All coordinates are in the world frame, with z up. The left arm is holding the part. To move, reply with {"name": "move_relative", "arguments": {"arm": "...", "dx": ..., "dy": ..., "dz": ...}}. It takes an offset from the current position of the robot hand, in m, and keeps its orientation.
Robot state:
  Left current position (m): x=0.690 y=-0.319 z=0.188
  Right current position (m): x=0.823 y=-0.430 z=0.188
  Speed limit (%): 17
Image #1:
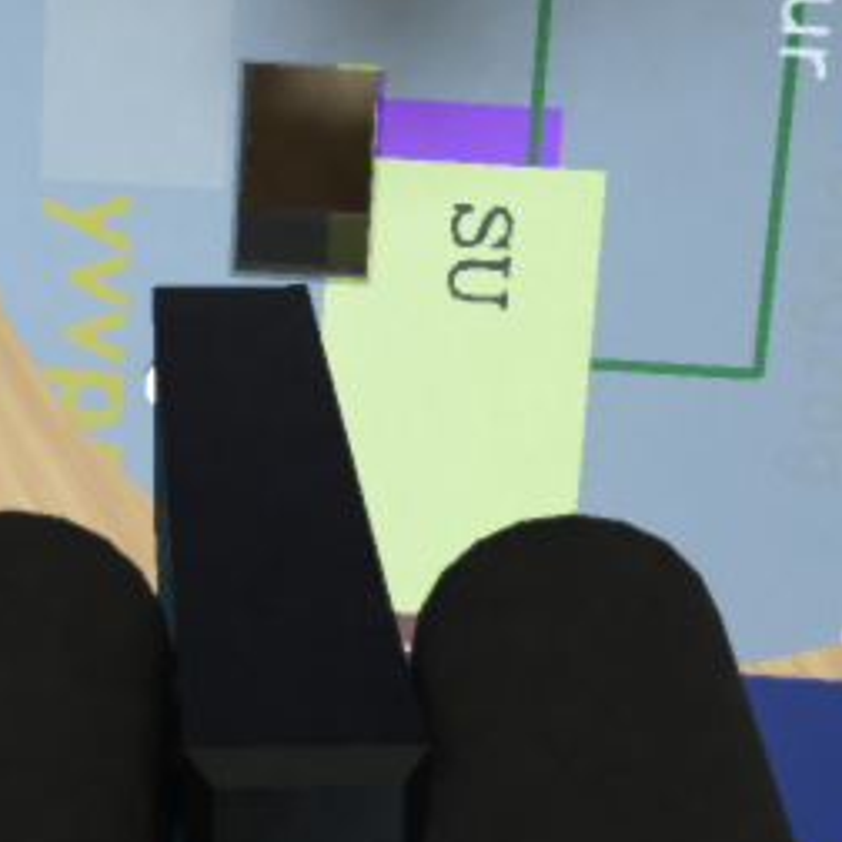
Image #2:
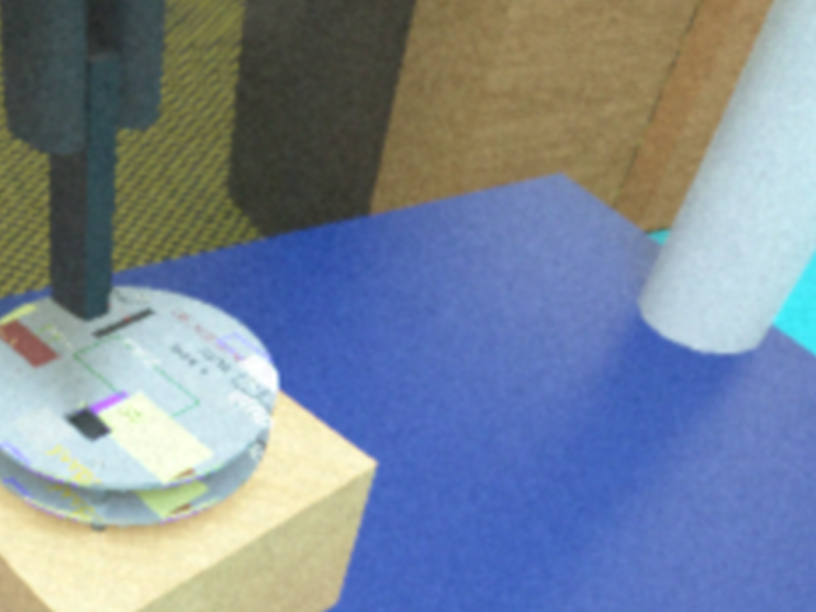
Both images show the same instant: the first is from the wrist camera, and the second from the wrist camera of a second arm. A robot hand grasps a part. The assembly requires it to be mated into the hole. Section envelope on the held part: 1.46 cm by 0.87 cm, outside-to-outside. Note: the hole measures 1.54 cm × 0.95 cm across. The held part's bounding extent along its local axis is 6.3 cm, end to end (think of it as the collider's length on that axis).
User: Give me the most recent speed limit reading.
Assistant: 17%
